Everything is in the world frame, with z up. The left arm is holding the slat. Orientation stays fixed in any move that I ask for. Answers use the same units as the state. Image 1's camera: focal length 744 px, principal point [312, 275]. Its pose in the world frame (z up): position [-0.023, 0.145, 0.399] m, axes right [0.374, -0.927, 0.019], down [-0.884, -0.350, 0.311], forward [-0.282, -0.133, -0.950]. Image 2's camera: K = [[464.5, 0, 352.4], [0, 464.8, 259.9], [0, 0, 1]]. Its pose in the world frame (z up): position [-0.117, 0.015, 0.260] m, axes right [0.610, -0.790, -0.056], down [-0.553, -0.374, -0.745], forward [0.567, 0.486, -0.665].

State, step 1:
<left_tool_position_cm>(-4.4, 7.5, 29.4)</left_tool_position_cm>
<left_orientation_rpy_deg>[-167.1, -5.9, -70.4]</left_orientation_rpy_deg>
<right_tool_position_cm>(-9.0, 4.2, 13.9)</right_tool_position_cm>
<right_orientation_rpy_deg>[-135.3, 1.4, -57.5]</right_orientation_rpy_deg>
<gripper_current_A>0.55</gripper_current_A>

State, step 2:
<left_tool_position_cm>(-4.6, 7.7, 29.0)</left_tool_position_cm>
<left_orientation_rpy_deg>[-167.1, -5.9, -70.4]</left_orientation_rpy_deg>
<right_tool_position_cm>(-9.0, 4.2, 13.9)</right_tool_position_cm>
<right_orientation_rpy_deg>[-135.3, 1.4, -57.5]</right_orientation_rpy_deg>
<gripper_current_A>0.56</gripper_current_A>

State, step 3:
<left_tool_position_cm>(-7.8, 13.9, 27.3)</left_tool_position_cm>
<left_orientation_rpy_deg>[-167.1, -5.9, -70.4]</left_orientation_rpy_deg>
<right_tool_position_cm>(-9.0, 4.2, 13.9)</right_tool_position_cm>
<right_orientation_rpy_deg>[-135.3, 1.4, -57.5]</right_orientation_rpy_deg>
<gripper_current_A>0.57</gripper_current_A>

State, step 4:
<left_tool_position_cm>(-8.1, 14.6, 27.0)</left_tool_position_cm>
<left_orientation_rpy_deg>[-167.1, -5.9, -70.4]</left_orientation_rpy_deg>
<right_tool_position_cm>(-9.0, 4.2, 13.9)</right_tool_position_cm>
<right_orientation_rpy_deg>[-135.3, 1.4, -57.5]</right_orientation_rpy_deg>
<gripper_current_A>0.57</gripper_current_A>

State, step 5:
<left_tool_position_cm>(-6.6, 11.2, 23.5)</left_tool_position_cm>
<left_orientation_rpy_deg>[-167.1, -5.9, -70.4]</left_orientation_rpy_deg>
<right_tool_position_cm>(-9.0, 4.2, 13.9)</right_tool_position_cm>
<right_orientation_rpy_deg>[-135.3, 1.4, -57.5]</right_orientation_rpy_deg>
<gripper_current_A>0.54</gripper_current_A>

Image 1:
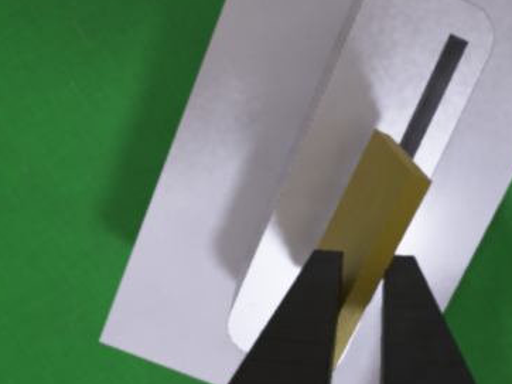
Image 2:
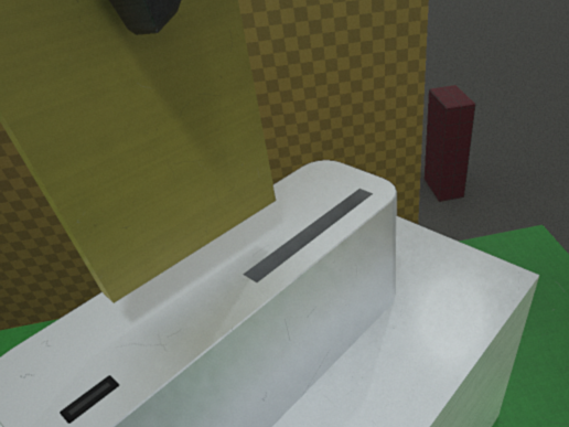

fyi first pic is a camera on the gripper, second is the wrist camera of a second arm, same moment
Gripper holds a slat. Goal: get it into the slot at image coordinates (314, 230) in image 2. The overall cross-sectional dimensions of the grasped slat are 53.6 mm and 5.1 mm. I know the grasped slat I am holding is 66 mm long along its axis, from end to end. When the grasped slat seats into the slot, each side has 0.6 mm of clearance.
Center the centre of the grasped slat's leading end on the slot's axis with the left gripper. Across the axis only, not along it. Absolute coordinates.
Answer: (-3.4, 9.9, 23.5)
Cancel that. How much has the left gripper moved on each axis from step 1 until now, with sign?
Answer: (-2.2, 3.7, -5.9)
